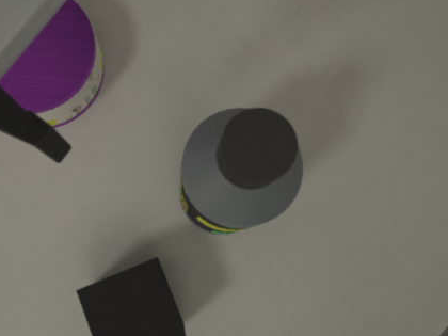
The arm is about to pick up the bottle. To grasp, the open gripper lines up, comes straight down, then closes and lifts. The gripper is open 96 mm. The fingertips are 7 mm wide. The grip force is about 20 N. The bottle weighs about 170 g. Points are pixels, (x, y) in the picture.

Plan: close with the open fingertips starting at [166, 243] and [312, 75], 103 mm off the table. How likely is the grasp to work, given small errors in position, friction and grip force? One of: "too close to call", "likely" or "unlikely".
likely
